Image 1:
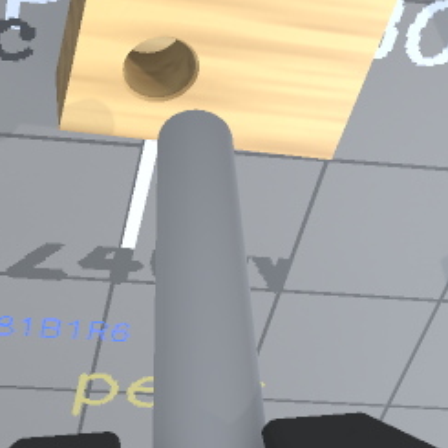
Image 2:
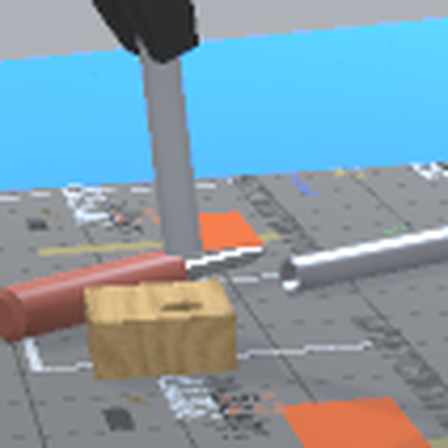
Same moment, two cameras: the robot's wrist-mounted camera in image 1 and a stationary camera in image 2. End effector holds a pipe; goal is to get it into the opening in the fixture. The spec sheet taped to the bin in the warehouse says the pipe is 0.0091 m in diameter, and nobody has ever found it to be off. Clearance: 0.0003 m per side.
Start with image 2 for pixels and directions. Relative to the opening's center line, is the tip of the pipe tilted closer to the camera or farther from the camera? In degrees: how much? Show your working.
If it were straight, the pipe would be seen about 79° from end-on
It's seen about 70° from end-on
Its tail end leans 79 - 70 = 9° closer to the camera, so its tip points farther from the camera
Answer: 9 degrees farther
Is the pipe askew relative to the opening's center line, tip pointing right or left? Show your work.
Tip at x=183, y=249
30 mm back along its center line: x=168, y=123
If it were straight, that would be at x=176, y=118
The difference has a component of 9.0 px left
At about 4.42 px/mm, that's 9.0 / 4.42 = 2.0 mm
Its tail end leans asin(2.0 / 30) = 4° that way, so its tip points right
Answer: right
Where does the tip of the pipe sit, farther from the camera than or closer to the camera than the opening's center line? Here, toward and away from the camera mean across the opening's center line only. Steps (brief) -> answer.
Image 2: tip at x=183, y=249, opening at x=180, y=306
Image 1: tip at x=195, y=141, opening at x=159, y=69
Let g be the gap along the axis, d the offset away from image 2's camera, and s the offset to the right in image 2
s ≈ 1.3 mm
In image 2 it looks 13.1 mm out along the axis: 0.98 g + 0.21 d = 13.1
In image 1 it looks 2.3 mm across the axis (right is positive): 0.89 d - 0.46 s = 2.3
Solving: g = 12.7 mm, d = 3.3 mm
Answer: farther
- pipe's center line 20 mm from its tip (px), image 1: x=200, y=246
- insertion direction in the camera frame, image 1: [-0.04, -0.55, 0.84]
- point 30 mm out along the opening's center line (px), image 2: x=173, y=176
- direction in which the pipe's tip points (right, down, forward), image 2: [0.09, 0.92, 0.38]
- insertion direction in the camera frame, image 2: [0.04, 0.97, 0.22]
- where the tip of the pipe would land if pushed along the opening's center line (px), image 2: x=185, y=303
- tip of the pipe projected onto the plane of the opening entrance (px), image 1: x=179, y=82
